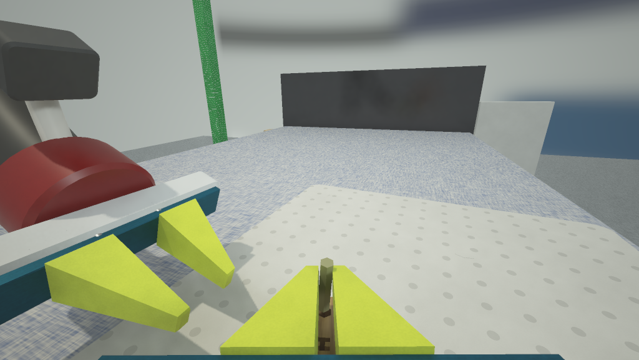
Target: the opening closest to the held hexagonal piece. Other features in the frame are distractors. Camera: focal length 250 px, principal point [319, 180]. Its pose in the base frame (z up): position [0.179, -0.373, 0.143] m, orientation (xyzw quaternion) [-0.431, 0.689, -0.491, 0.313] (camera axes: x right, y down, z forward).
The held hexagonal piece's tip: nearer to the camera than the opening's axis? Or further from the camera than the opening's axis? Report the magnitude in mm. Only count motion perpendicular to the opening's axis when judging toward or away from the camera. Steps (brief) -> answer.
Tip at [323, 306], opening at [324, 311]
Gap along the axis ≈ 2.6 mm
Pushed straight in, it lands at [323, 310]
Its miss has a component of 1.1 px further from the camera
Scale that way ≈ 1.35 px/mm
Offset = 1.1 / 1.35 = 0.8 mm
Answer: Further, 0.8 mm
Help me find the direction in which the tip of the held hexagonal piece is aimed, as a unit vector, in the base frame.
[0.11, 0.01, -0.99]
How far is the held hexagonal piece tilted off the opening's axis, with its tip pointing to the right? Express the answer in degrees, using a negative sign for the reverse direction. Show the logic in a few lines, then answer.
Tip at [323, 306]
30 mm back along its center line: [326, 264]
If it were straight, that would be at [323, 257]
The difference has a component of 3.4 px to the right
At about 1.96 px/mm, that's 3.4 / 1.96 = 1.7 mm
Its tail end leans asin(1.7 / 30) = 3° that way, so its tip points to the left
Answer: -3
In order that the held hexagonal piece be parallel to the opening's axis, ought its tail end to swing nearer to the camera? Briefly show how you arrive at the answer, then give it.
If it were straight, the held hexagonal piece would be seen about 50° from end-on
It's seen about 39° from end-on
Its tail end leans 50 - 39 = 11° nearer to the camera, so its tip points further from the camera
Answer: No
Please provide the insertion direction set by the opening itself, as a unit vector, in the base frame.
[-0.08, 0.05, -1.00]
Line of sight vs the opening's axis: 49°
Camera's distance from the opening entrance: 15.5 cm
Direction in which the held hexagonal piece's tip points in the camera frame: [-0.05, 0.91, 0.41]
